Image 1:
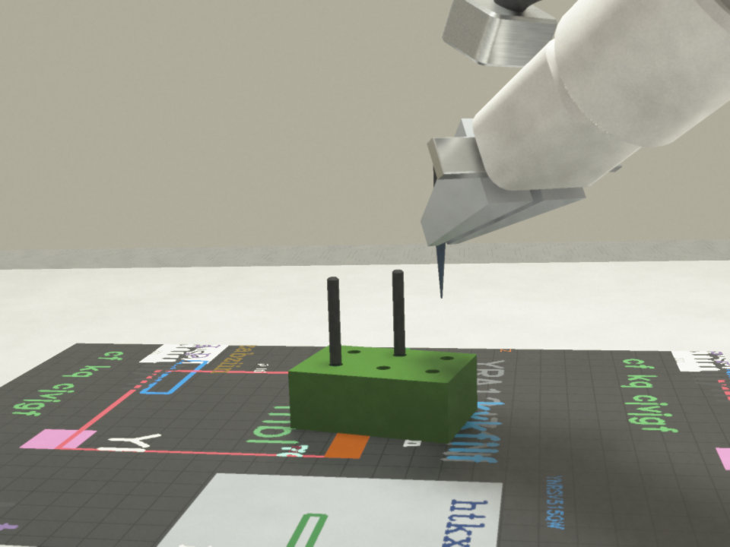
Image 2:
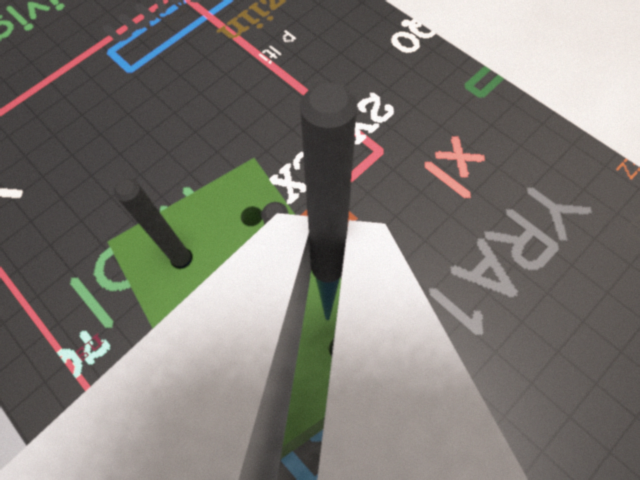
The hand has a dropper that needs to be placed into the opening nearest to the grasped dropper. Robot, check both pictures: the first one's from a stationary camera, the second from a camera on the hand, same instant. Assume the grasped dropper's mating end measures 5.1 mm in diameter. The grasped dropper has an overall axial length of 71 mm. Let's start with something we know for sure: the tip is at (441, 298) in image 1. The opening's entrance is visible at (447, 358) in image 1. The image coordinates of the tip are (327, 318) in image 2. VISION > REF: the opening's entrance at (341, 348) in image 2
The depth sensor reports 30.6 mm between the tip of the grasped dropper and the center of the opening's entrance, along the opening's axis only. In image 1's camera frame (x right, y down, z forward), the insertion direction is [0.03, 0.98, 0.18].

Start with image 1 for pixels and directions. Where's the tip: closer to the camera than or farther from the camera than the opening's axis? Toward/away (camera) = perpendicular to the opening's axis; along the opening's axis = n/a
closer
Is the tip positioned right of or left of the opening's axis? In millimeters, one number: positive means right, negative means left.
-2.2
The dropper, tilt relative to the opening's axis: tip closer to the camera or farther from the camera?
closer
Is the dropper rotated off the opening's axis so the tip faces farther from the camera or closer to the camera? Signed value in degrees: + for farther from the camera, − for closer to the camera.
-4
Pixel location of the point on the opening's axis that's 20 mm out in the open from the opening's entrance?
(446, 318)
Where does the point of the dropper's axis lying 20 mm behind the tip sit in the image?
(440, 258)
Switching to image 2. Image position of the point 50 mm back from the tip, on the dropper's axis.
(328, 204)
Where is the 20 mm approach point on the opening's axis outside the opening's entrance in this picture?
(340, 331)
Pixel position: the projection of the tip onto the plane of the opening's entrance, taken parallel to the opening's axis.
(331, 347)
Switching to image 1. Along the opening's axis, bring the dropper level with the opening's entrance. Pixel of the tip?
(442, 359)
